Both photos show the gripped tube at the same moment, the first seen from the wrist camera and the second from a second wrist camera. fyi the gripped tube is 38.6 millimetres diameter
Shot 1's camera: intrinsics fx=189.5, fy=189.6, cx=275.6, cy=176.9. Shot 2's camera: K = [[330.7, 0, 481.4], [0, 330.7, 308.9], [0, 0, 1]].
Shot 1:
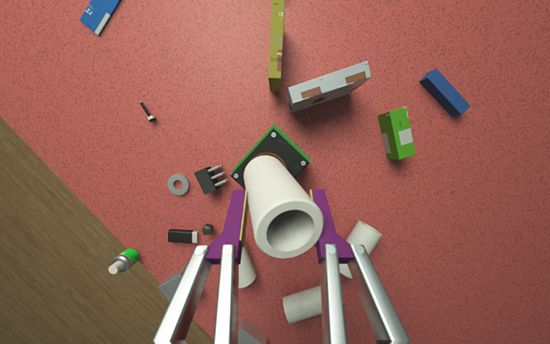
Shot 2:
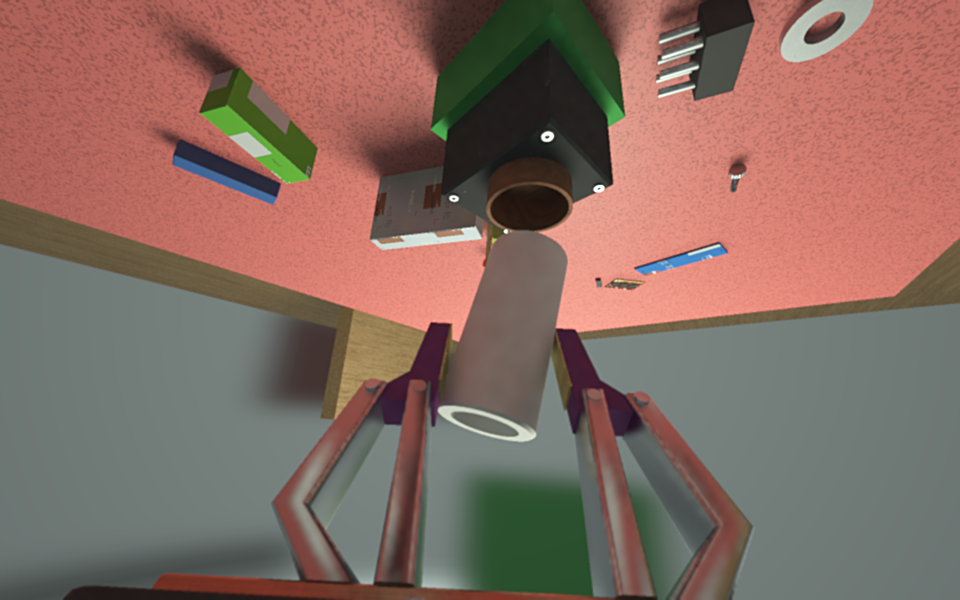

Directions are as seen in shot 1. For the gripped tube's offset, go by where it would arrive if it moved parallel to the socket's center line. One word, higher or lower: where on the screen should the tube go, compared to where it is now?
lower

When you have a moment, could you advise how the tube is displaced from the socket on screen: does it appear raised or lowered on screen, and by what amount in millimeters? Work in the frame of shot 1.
Raised, 1.6 mm

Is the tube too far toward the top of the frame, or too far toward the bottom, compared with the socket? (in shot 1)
Too far toward the top

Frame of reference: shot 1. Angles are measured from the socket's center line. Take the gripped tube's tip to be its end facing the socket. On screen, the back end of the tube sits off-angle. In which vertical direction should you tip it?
Up

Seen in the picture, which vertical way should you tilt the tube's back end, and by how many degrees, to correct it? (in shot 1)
Up, 13°

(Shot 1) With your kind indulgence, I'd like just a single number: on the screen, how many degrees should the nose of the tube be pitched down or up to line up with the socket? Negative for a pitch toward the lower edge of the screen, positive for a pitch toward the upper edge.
-13°

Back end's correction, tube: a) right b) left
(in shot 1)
b

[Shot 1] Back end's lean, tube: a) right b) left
a

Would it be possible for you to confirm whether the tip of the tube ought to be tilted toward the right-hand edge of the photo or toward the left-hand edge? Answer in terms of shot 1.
It ought to be tilted toward the right-hand edge.
